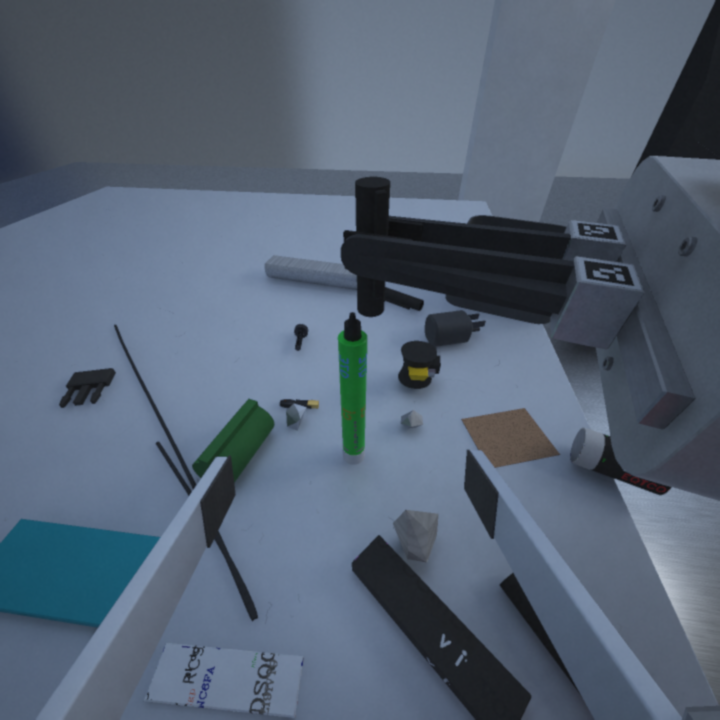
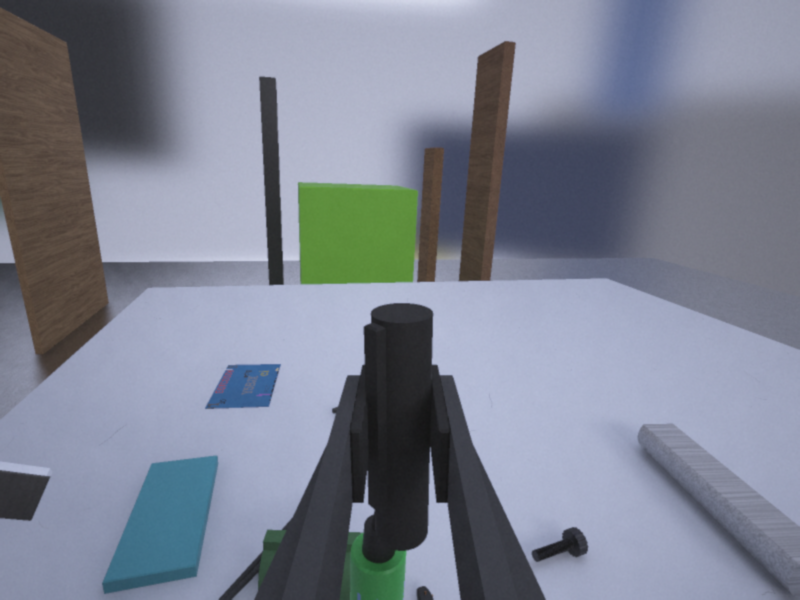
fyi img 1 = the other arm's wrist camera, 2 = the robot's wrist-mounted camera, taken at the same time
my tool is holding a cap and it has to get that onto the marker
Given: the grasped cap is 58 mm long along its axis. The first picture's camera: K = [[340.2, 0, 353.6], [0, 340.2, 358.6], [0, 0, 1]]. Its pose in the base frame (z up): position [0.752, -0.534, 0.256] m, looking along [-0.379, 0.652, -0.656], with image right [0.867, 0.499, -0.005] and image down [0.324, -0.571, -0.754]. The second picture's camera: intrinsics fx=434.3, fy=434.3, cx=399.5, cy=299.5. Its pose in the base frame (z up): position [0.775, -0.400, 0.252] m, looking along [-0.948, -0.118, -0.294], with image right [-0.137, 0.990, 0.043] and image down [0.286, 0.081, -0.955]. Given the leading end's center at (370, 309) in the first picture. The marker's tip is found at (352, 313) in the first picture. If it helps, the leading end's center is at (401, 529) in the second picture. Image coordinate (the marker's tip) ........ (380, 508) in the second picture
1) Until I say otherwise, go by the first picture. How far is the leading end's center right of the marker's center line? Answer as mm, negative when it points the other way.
8.9
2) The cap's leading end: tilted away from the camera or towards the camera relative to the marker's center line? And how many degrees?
2.3 degrees away
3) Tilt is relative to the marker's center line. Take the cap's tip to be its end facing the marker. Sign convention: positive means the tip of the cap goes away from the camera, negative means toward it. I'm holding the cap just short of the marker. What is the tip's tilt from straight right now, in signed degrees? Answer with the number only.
2.3
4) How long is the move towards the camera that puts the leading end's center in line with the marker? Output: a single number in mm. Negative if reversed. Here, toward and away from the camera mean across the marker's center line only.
2.7
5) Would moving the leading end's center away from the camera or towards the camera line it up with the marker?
Towards
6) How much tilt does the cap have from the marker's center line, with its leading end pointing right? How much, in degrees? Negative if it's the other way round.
0.9
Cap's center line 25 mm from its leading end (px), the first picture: (371, 262)
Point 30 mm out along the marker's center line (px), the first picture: (351, 254)
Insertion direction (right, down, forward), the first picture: [0.00, 0.75, 0.66]
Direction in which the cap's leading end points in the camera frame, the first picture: [0.02, 0.73, 0.69]
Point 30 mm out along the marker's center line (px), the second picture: (383, 410)
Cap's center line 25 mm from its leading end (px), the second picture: (401, 444)
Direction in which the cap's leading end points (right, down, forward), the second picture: [0.00, 0.96, 0.29]
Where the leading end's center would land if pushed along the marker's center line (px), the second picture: (401, 531)
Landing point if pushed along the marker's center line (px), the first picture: (370, 310)
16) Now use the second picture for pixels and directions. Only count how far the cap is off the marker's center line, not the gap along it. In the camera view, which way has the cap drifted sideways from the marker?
To the right
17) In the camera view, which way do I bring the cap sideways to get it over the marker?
To the left
